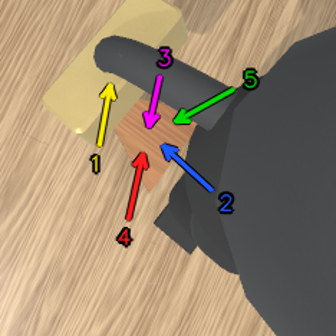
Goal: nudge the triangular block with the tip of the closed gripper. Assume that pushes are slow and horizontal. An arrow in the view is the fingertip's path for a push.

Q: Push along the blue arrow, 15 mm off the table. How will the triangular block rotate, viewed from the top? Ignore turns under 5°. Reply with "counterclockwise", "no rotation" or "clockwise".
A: no rotation
